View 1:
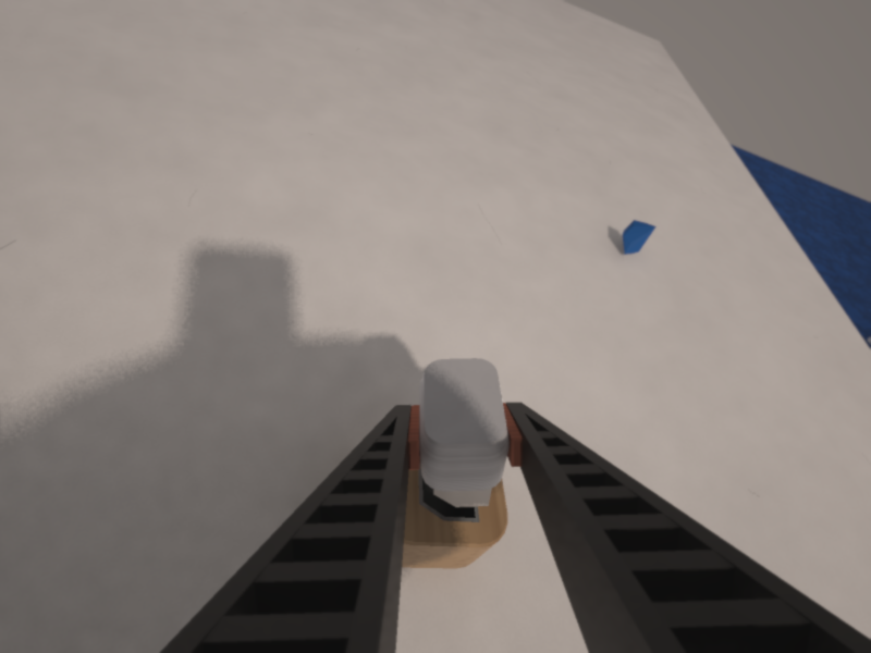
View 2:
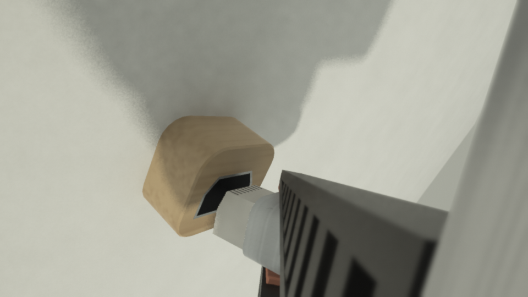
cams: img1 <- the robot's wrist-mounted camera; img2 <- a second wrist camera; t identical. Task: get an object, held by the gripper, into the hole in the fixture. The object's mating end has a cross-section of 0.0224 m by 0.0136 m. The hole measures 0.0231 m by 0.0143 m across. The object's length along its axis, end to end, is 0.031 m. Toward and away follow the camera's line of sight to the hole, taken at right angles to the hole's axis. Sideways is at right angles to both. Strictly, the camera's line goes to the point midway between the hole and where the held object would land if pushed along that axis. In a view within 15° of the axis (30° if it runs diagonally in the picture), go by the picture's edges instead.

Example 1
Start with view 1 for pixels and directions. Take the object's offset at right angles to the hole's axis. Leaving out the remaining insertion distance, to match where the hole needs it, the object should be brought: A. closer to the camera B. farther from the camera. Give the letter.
A
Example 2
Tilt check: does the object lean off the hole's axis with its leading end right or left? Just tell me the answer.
right
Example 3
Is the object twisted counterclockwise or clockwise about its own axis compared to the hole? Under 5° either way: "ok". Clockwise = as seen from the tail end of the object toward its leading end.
ok
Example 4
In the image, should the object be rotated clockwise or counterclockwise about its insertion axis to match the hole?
counterclockwise
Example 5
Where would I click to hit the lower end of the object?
(458, 465)
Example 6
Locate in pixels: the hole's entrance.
(446, 474)
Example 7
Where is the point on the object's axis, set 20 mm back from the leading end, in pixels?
(461, 425)
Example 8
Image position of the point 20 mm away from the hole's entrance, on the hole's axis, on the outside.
(470, 440)
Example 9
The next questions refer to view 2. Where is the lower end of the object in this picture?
(237, 206)
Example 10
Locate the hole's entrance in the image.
(227, 192)
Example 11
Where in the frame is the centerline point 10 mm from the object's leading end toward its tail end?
(261, 217)
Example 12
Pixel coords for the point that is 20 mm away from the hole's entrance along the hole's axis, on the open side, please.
(269, 229)
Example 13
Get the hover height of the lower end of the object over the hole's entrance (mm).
5.9 mm
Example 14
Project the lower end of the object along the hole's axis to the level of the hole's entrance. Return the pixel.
(226, 196)
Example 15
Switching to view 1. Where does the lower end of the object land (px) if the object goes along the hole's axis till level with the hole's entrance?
(451, 474)
